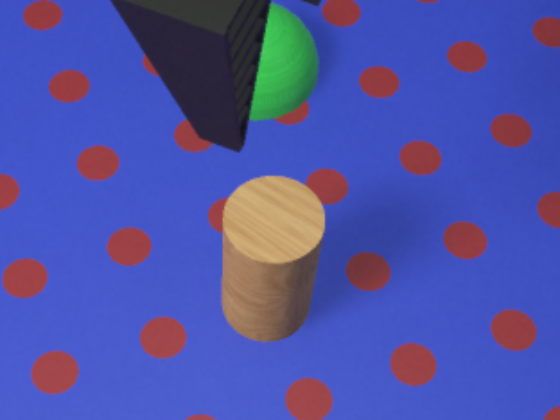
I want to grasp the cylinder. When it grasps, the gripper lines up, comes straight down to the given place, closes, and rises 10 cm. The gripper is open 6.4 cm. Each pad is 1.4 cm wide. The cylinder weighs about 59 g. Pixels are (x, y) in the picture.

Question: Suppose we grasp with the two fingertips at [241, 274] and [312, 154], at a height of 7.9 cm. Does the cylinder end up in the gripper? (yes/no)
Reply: no
